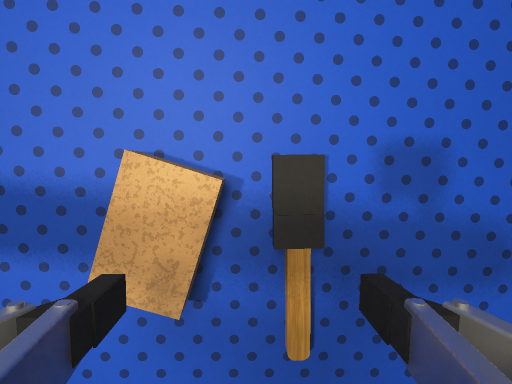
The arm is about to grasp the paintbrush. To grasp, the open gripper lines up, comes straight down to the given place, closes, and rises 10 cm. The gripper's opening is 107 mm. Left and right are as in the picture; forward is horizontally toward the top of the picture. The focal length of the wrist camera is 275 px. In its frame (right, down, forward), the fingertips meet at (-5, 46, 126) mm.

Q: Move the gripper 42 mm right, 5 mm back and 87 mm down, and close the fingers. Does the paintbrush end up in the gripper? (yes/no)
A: yes
